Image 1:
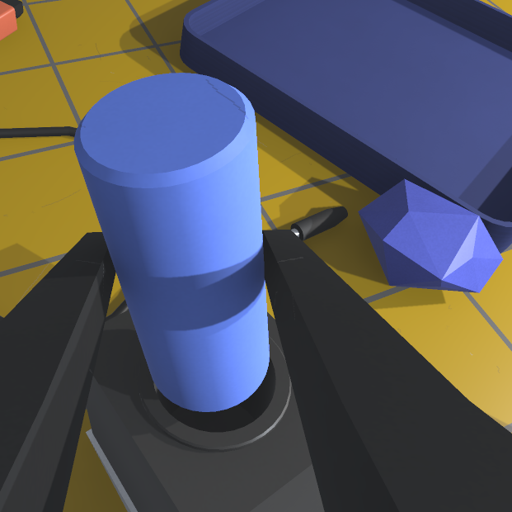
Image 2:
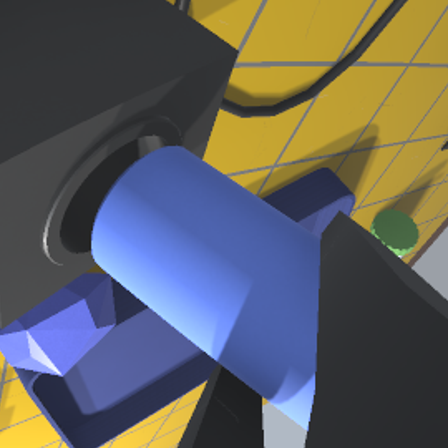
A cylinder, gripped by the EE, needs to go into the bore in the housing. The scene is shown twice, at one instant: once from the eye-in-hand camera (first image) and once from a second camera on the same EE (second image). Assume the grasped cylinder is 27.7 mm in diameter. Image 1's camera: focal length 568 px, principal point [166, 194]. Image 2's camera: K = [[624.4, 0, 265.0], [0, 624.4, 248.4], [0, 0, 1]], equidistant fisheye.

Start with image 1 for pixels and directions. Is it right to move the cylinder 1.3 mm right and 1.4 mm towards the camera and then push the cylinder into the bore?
Not yet. Tilt the cylinder's tail end 6° right and 4° away from the camera, pivoting on its tip. Then make that move, and push it straight in.
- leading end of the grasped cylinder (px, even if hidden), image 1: [208, 356]
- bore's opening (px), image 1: [213, 373]
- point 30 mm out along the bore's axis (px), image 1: [216, 287]
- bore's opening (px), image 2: [117, 196]
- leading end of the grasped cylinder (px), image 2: [140, 206]
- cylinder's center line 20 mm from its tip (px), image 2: [219, 264]
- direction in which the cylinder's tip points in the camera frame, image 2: [-0.78, -0.55, 0.31]
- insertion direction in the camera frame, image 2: [-0.74, -0.64, 0.21]
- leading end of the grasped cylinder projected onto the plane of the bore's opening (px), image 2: [124, 191]
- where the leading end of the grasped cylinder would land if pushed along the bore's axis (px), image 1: [208, 368]
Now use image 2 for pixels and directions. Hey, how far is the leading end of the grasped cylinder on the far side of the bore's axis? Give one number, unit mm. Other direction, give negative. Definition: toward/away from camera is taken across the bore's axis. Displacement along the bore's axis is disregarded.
+1.0
